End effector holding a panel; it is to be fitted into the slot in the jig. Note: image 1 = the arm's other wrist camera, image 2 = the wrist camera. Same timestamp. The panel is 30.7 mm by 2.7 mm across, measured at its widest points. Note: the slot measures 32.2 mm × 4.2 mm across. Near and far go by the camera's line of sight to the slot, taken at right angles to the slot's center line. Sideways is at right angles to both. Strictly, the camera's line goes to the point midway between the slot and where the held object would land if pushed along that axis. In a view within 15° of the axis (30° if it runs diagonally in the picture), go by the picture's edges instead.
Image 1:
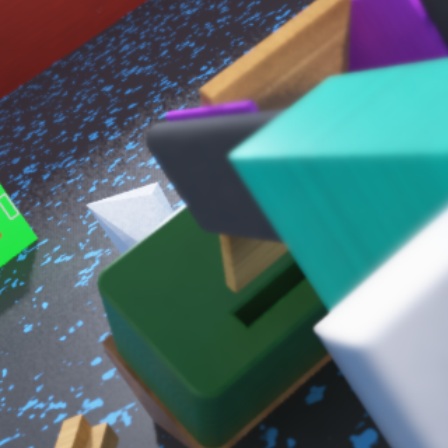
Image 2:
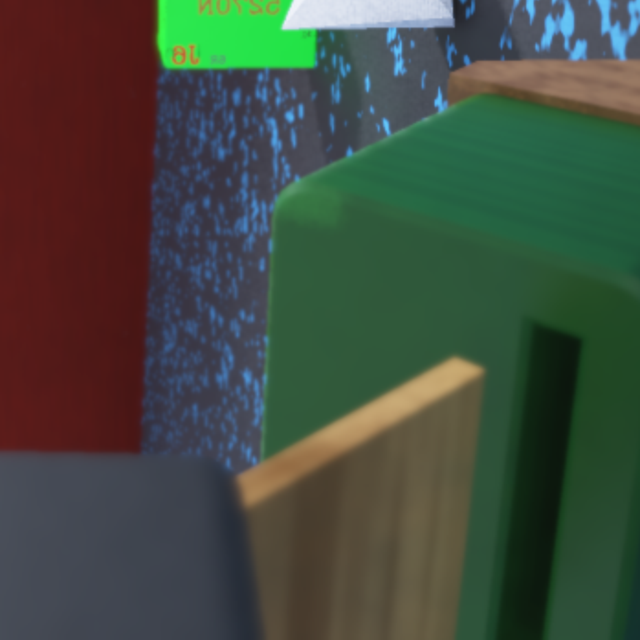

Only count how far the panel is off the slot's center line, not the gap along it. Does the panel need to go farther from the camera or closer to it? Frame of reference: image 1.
Closer to the camera, by 2.1 mm.
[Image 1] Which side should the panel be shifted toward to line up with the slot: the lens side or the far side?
the lens side
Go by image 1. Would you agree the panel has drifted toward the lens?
No
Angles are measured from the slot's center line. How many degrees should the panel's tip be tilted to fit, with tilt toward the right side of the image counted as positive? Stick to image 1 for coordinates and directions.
-4°
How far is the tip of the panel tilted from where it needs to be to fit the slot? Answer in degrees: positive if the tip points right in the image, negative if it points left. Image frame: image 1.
+4°
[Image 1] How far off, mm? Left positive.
2.5 mm
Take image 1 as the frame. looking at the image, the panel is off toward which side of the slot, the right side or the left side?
the left side
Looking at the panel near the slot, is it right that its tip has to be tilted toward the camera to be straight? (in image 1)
No
